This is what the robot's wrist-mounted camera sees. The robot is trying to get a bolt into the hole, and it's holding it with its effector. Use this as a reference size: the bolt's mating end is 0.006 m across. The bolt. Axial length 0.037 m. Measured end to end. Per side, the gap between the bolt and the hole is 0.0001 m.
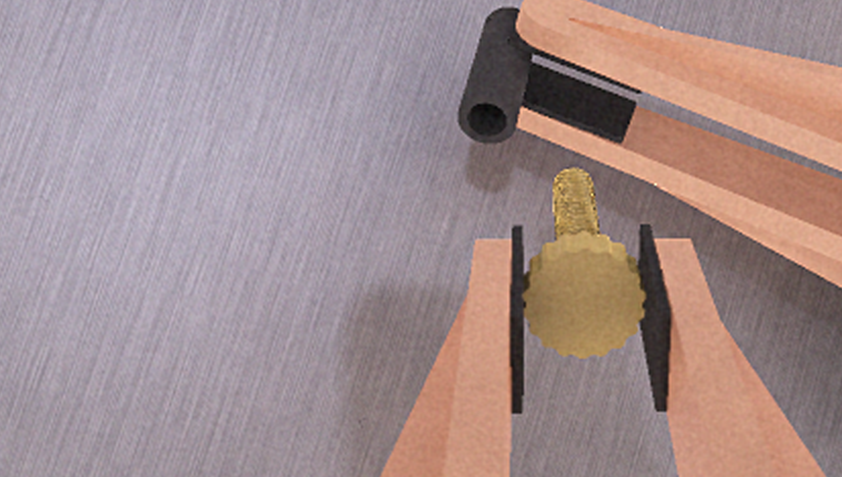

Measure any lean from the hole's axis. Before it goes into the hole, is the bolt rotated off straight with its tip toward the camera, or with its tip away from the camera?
It's rotated with its tip away from the camera.
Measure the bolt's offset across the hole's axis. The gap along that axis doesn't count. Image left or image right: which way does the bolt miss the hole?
Image right
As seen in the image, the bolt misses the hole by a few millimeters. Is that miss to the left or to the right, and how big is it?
To the right, 14.6 mm
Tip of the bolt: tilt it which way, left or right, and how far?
4° to the right
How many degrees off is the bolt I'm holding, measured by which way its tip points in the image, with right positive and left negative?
-4°
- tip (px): (573, 185)
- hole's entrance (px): (487, 119)
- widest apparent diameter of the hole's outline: 40 px
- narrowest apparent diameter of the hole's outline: 32 px
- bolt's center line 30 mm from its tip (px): (581, 277)
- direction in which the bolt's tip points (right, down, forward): [-0.04, -0.38, 0.92]
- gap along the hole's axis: 12.8 mm
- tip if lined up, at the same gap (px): (473, 171)
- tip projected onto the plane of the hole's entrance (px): (580, 133)
